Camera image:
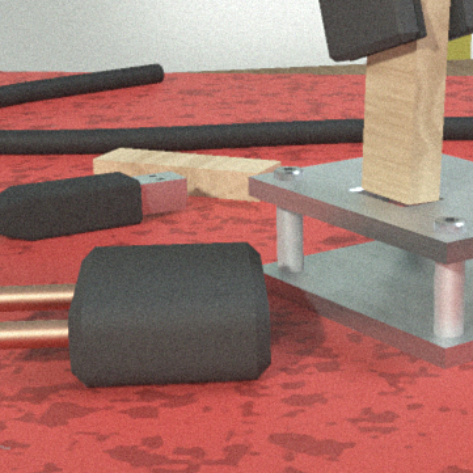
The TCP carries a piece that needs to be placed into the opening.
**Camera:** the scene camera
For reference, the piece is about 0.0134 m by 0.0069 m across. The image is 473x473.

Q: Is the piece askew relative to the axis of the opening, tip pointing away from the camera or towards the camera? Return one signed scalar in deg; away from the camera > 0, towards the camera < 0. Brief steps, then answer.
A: If it were straight, the piece would be seen about 76° from end-on
It's seen about 77° from end-on
Its back end leans 77 - 76 = 1° away from the camera, so its tip points towards the camera
Final answer: -1
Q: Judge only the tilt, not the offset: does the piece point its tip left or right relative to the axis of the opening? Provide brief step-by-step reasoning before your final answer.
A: Tip at (399, 194)
20 mm back along its center line: (405, 82)
If it were straight, that would be at (400, 82)
The difference has a component of 4.8 px right
At about 5.77 px/mm, that's 4.8 / 5.77 = 0.8 mm
Its back end leans asin(0.8 / 20) = 2° that way, so its tip points left
Final answer: left
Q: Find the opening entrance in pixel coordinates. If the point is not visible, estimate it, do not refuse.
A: (396, 194)
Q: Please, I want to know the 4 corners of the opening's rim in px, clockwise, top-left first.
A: (351, 189), (388, 182), (442, 199), (404, 206)
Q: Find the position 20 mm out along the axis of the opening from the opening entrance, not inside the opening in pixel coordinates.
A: (396, 82)
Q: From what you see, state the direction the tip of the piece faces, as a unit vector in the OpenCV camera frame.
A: [-0.05, 0.95, 0.30]
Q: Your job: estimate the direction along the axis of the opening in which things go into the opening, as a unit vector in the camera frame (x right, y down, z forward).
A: [-0.01, 0.95, 0.32]
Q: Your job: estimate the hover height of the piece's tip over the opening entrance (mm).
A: 0.4
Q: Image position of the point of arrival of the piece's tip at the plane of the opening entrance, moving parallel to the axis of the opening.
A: (399, 196)
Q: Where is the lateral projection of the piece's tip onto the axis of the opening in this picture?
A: (396, 192)
